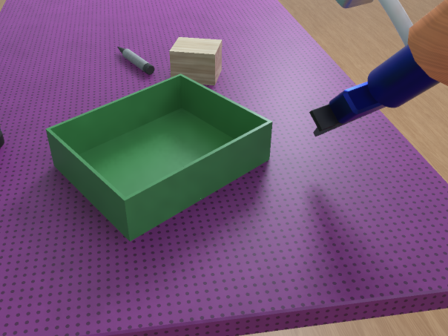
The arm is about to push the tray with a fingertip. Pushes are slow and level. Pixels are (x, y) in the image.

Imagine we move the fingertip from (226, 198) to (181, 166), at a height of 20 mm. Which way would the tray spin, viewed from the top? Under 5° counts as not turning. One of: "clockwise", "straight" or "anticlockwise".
straight
